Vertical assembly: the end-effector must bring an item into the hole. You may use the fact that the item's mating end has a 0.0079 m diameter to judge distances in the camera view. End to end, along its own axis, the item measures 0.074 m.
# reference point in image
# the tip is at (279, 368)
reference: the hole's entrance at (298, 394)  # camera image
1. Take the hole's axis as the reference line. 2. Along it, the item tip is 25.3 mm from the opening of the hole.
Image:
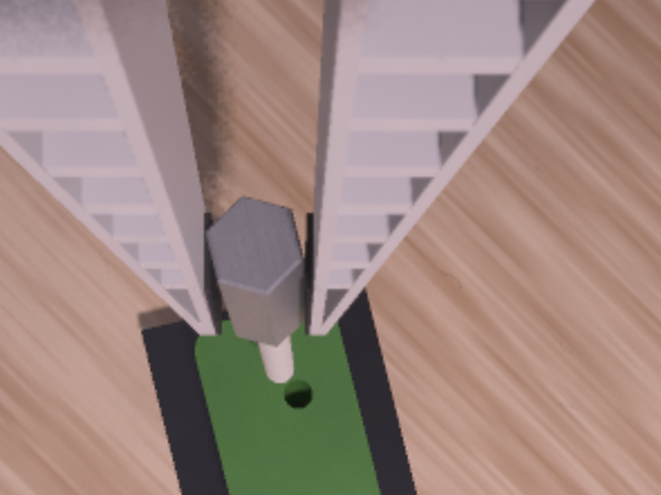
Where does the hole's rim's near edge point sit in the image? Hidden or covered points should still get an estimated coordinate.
(298, 408)

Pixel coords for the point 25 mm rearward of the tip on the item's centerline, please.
(273, 337)

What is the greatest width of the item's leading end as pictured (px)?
29

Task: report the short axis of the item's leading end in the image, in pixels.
28

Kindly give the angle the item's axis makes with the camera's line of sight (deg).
17

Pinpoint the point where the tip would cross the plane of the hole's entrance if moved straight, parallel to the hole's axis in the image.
(280, 393)

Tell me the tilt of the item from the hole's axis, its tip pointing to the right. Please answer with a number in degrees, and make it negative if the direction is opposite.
3

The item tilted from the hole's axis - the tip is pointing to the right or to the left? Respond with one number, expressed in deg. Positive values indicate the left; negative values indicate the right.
-3
